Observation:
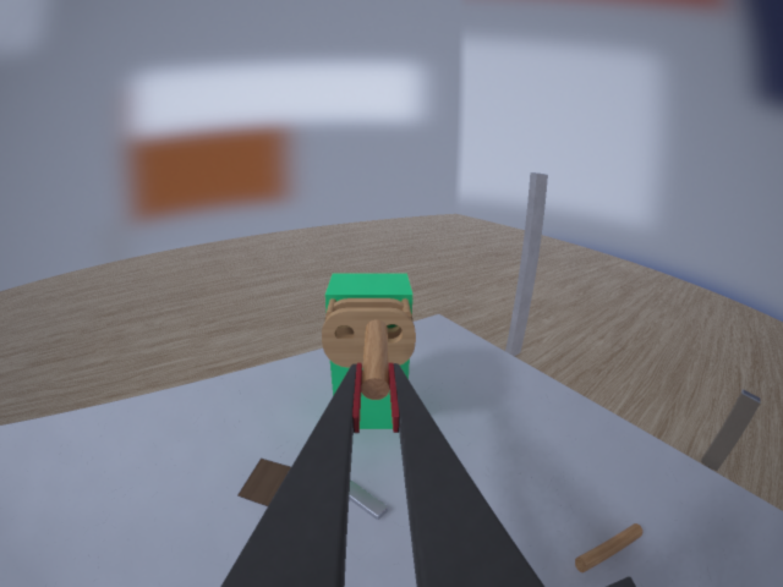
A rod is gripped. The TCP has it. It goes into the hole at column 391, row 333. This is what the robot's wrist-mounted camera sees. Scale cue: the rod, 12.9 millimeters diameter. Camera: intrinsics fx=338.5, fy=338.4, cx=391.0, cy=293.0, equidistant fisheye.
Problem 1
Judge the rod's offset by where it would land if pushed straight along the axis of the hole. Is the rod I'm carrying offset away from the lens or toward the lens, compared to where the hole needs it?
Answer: It's offset toward the lens.
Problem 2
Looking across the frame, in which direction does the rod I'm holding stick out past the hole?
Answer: To the left.
